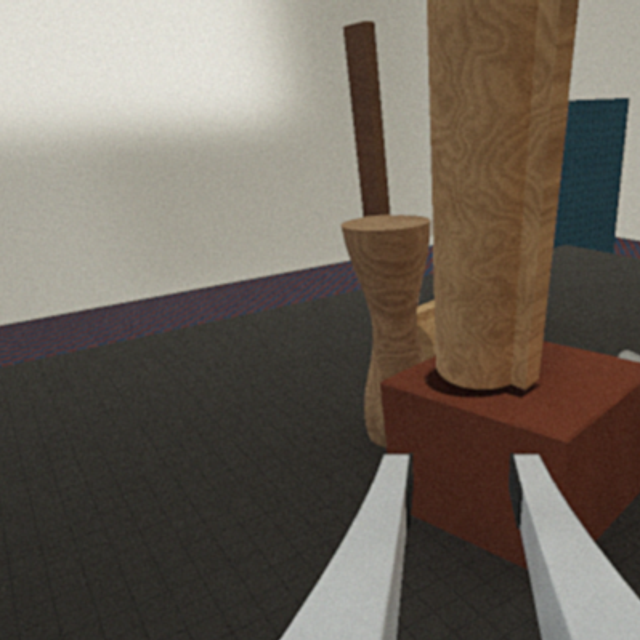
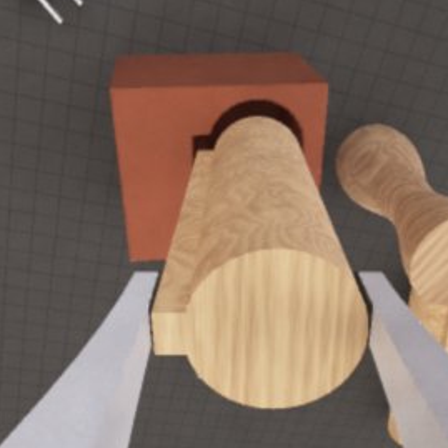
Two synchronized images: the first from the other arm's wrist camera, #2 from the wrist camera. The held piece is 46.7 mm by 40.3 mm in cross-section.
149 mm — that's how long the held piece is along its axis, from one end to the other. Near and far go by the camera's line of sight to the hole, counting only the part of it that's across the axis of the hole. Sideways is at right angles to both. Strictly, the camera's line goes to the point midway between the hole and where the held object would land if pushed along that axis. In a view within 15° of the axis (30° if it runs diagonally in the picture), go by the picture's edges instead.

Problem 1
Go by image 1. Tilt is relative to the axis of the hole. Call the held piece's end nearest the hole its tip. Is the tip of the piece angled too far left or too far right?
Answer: Too far left
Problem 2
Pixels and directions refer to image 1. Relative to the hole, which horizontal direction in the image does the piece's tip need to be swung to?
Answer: Right
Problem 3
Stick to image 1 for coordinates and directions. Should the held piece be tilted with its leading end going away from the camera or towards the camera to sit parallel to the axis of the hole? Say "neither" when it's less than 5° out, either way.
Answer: towards
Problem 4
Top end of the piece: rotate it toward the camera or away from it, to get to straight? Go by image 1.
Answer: Away
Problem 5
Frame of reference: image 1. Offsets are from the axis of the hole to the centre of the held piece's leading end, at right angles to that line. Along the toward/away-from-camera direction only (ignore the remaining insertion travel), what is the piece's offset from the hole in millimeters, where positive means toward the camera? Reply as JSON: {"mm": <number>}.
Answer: {"mm": -4}
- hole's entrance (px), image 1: (475, 375)
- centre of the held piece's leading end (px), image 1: (481, 363)
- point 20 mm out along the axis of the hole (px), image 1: (474, 332)
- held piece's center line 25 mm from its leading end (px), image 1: (483, 311)
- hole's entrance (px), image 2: (256, 149)
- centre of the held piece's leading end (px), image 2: (257, 162)
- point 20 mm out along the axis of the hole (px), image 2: (263, 165)
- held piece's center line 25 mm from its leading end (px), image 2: (258, 177)
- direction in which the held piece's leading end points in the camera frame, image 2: [-0.01, -0.44, 0.90]
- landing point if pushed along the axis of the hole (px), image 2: (255, 158)
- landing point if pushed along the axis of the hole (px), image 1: (481, 372)
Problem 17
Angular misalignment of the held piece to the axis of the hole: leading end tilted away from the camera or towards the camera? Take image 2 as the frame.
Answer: away
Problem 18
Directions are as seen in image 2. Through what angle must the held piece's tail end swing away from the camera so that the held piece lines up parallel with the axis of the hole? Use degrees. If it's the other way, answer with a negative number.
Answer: +9.1
